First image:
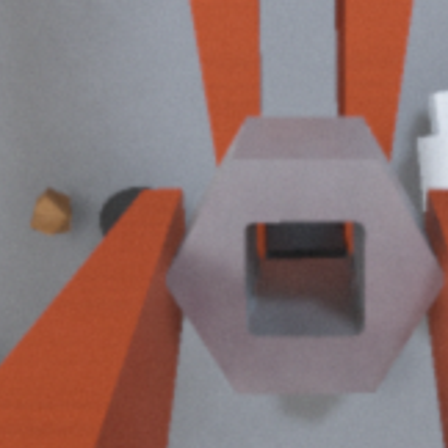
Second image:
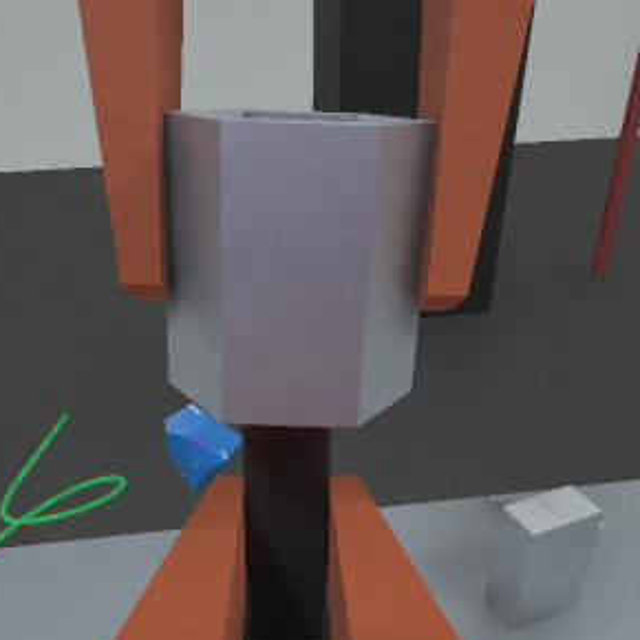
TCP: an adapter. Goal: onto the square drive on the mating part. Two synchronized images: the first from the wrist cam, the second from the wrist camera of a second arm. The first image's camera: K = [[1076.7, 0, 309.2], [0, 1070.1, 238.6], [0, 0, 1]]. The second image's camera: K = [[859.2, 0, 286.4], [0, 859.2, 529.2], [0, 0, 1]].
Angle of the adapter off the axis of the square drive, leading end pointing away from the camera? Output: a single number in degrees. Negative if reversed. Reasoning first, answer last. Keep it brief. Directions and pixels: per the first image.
Leading end at [305, 213]
30 mm back along its center line: [305, 275]
If it were straight, that would be at [314, 279]
The difference has a component of 5.1 px toward the camera
At about 8.57 px/mm, that's 5.1 / 8.57 = 0.6 mm
Its rear end leans asin(0.6 / 30) = 1° that way, so its leading end points away from the camera
So: 1

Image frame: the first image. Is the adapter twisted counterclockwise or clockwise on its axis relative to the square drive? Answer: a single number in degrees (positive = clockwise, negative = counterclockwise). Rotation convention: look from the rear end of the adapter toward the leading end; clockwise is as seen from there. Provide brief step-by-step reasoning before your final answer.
Across its leading end, its midline runs from [199, 213] to [410, 213]
Matched to the square drive, that would run from [199, 214] to [410, 212]
So it's rolled about 1° clockwise
So: 1

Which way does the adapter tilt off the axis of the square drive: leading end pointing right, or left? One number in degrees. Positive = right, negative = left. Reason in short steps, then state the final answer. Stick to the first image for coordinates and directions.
Leading end at [305, 213]
30 mm back along its center line: [305, 275]
If it were straight, that would be at [314, 279]
The difference has a component of 8.3 px left
At about 9.05 px/mm, that's 8.3 / 9.05 = 0.9 mm
Its rear end leans asin(0.9 / 30) = 2° that way, so its leading end points right
So: 2

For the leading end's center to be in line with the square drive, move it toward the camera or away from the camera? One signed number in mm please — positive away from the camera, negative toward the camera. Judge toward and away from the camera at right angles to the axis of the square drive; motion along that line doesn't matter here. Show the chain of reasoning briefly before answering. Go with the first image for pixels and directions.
The first image: leading end at [305, 213], square drive at [307, 293]
The second image: leading end at [290, 388], square drive at [286, 396]
Let g be the gap along the axis, d the offset away from the first image's camera, and s the offset to the right in the first image
s ≈ 1.0 mm
In the first image it looks -11.1 mm out along the axis: 0.32 g + 0.95 d - 0.01 s = -11.1
In the second image it looks 1.0 mm out along the axis: 0.95 g + 0.32 d - 0.03 s = 1.0
Solving: g = 5.7 mm, d = -13.6 mm
So: 13.6
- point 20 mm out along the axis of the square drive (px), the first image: [313, 343]
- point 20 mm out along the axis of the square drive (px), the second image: [286, 254]
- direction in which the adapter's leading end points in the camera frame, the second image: [-0.03, 0.88, 0.47]
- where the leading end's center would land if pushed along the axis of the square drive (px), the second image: [290, 430]
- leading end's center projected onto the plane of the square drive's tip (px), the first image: [303, 203]
